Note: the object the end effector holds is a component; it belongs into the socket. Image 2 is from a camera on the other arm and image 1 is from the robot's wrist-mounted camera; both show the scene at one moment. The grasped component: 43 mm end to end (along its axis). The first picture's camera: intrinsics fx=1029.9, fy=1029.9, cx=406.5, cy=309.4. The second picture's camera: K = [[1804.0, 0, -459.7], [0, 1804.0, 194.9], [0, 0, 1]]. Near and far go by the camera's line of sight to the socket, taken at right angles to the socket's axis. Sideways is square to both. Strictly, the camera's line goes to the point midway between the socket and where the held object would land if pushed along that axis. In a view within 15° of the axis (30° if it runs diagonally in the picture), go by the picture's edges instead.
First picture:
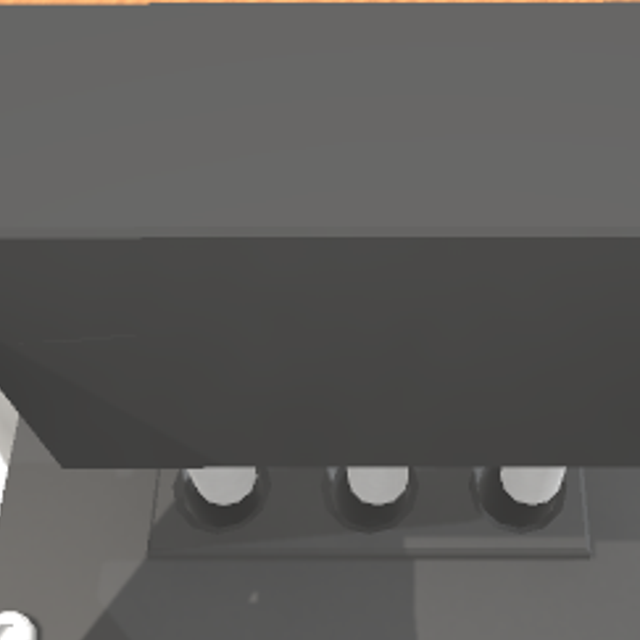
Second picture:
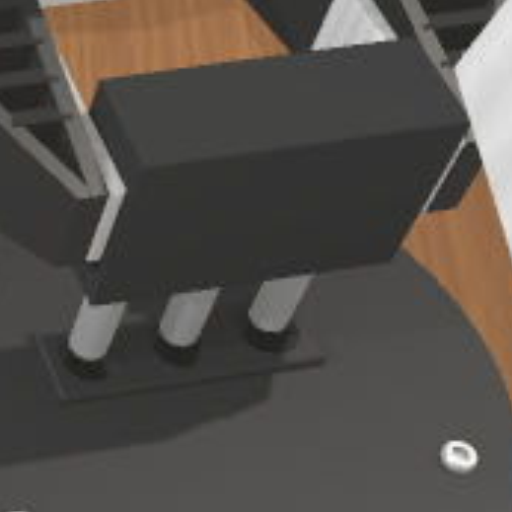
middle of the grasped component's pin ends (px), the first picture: [378, 475]
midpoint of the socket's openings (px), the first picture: [369, 486]
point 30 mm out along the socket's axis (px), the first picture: [353, 296]
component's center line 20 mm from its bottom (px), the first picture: [369, 358]
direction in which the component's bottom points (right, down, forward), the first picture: [0.00, 0.50, 0.86]
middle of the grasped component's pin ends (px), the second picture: [178, 330]
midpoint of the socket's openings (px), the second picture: [179, 343]
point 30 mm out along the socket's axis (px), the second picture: [247, 192]
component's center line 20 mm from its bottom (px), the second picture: [223, 232]
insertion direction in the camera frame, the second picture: [0.01, 0.64, 0.77]
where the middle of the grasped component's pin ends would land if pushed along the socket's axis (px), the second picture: [173, 342]
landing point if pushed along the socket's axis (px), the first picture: [379, 488]

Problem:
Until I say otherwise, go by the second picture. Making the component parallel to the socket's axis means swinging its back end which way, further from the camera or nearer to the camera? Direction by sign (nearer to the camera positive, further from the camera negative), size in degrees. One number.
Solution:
0
